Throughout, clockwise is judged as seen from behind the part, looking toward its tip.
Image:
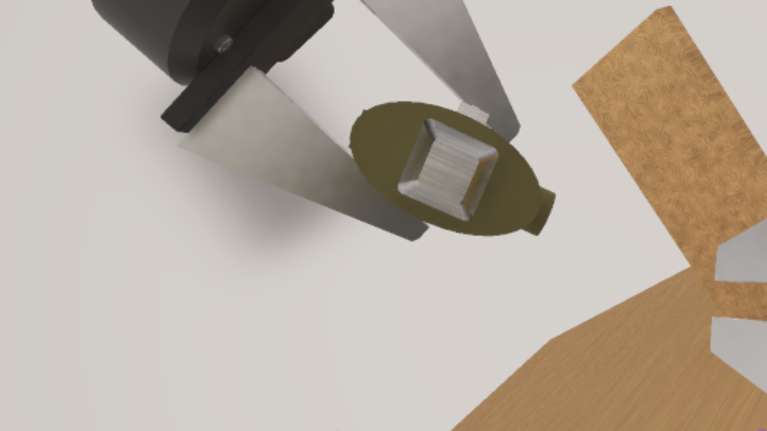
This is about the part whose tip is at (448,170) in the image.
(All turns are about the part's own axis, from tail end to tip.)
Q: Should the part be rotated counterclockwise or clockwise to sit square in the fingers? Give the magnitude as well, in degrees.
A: Counterclockwise, 20 degrees
